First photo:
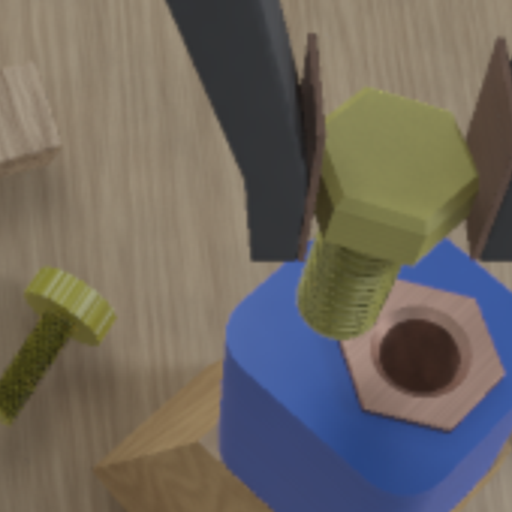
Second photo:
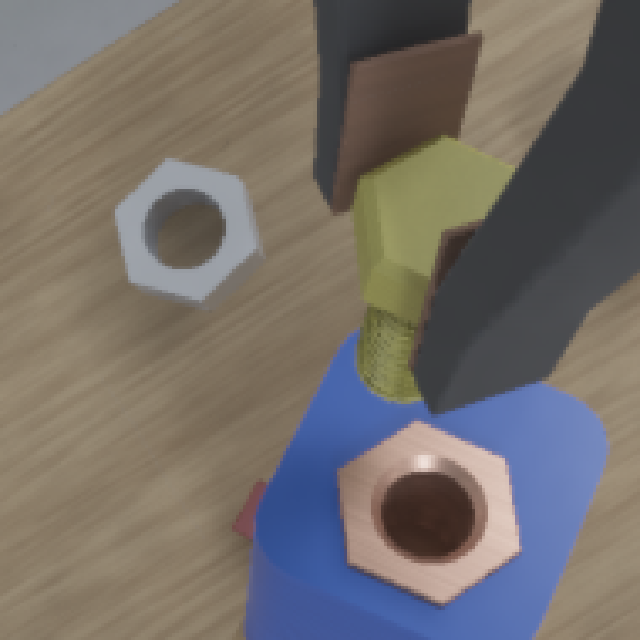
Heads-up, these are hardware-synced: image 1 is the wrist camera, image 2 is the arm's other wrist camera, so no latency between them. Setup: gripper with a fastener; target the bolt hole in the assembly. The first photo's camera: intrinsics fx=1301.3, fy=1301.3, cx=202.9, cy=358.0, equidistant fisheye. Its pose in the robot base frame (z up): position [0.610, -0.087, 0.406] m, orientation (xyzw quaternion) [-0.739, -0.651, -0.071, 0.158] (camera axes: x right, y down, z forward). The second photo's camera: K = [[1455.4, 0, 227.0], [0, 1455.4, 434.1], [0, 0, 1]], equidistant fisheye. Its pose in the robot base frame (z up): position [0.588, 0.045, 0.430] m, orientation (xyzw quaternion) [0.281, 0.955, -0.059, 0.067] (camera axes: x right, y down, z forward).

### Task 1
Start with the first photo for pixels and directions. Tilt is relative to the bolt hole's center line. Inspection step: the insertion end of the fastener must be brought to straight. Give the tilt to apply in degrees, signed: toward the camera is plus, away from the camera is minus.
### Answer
-2.0°
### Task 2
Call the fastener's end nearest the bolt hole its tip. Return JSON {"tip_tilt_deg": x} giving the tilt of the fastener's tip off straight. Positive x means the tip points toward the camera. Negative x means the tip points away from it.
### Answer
{"tip_tilt_deg": 2.0}
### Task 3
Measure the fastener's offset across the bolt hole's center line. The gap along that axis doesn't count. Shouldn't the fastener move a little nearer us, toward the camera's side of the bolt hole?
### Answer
No
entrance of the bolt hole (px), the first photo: (421,351)
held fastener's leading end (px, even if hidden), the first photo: (337,304)
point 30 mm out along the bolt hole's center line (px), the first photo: (449,275)
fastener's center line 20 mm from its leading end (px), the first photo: (360,247)
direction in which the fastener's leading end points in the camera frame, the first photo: [-0.11, 0.45, 0.89]
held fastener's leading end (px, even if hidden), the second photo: (400,361)
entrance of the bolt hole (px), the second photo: (429,509)
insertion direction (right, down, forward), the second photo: [-0.02, 0.45, 0.90]
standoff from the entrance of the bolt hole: 19.5 mm
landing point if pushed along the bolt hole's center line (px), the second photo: (386,415)
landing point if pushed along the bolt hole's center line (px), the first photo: (325,351)
